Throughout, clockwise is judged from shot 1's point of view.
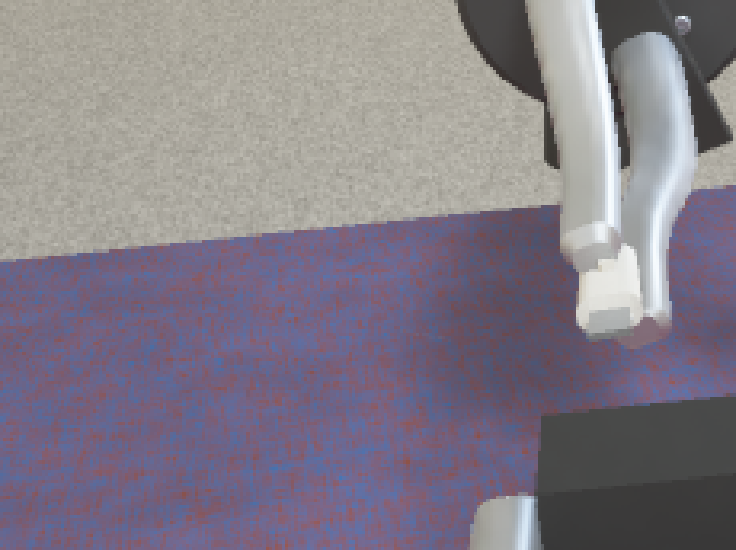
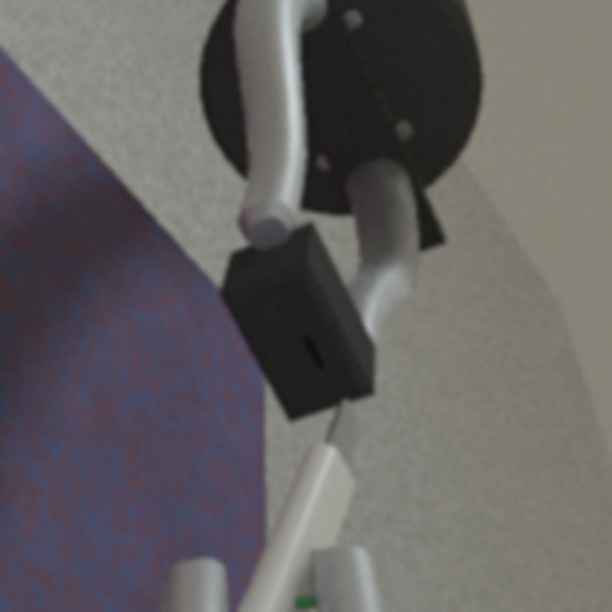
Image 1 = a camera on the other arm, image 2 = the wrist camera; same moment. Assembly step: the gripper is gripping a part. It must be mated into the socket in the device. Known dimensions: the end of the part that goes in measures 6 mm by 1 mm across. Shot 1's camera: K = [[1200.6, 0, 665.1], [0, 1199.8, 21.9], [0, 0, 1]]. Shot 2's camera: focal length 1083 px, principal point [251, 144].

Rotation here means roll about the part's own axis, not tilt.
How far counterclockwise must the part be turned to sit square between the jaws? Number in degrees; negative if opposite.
+21
